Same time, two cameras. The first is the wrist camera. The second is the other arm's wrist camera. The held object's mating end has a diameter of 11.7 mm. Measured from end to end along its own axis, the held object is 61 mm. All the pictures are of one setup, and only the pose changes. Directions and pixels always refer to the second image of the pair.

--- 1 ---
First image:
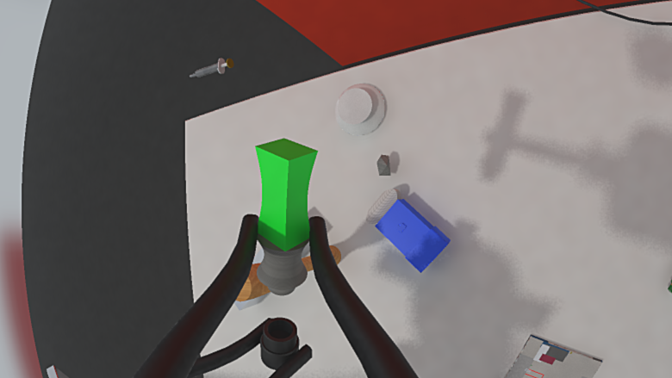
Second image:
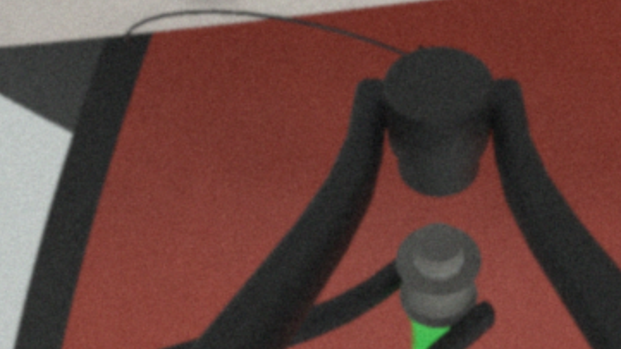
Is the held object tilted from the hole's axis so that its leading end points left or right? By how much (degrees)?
0.0 degrees
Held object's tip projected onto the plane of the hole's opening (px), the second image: [438, 165]
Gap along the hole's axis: 29.5 mm

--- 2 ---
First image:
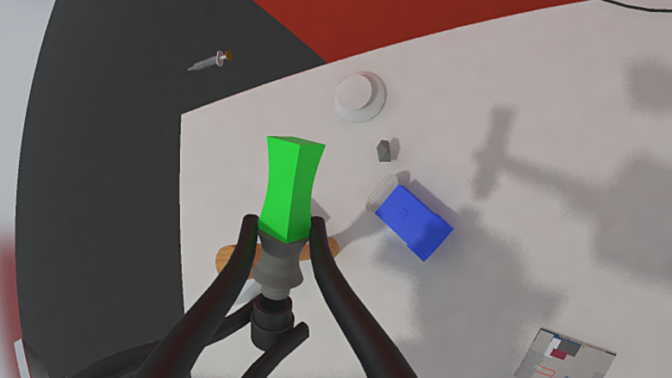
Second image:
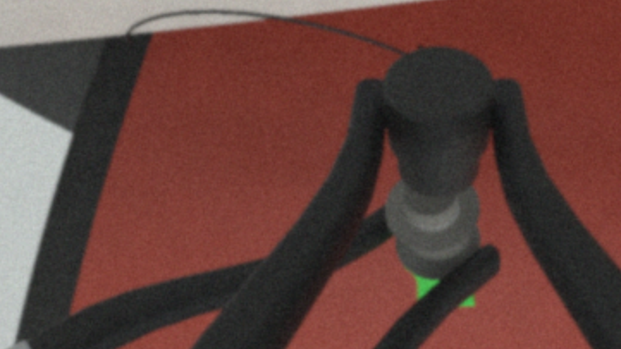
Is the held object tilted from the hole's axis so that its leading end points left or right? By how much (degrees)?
Left, 3.6 degrees
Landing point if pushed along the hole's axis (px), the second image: [429, 169]
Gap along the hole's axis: 7.7 mm

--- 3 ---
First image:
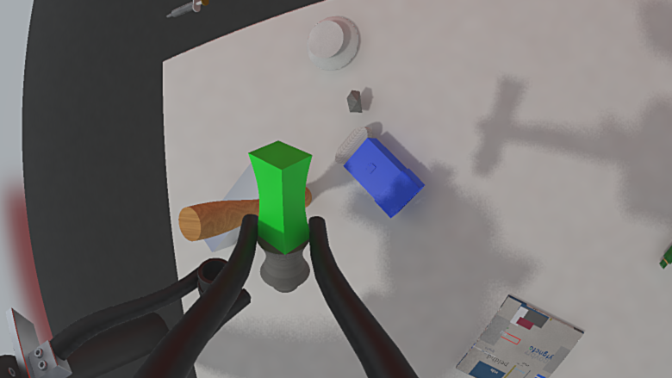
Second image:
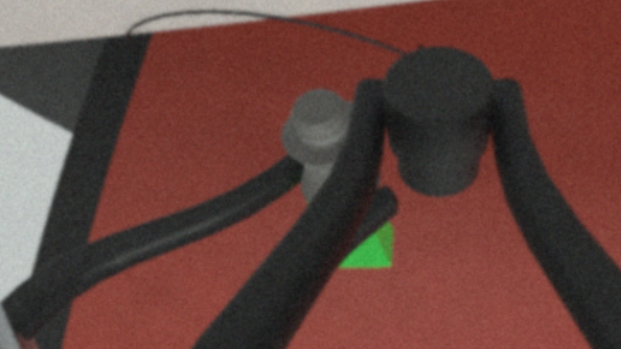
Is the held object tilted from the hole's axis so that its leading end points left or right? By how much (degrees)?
Left, 5.5 degrees
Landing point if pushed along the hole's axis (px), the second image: [315, 98]
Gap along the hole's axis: 2.7 mm

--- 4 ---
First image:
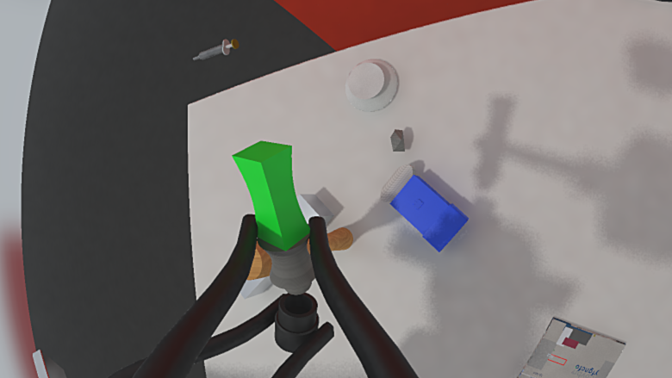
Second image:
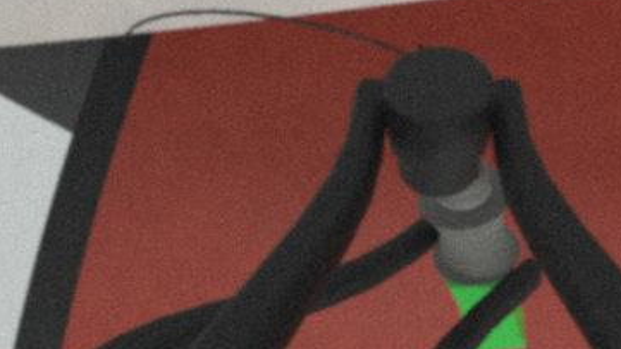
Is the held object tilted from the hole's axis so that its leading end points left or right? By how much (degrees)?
Left, 10.0 degrees
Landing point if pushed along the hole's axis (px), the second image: [459, 151]
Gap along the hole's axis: 5.7 mm

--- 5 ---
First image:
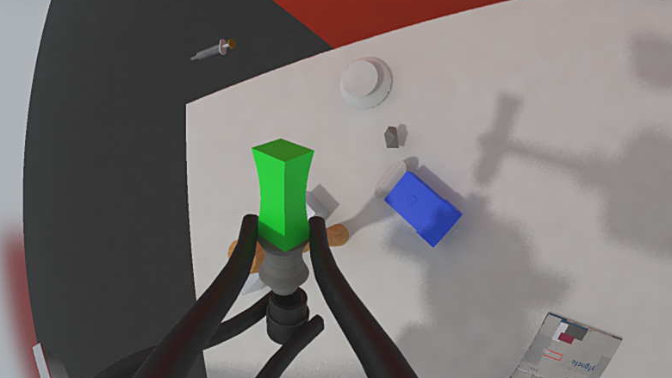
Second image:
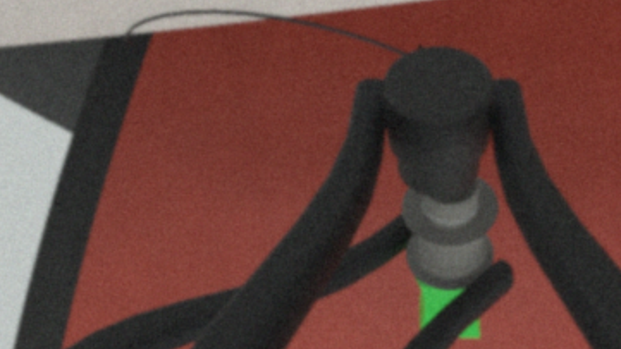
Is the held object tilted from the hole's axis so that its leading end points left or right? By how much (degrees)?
Left, 0.6 degrees
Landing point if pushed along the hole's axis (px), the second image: [450, 167]
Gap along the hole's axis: 5.2 mm
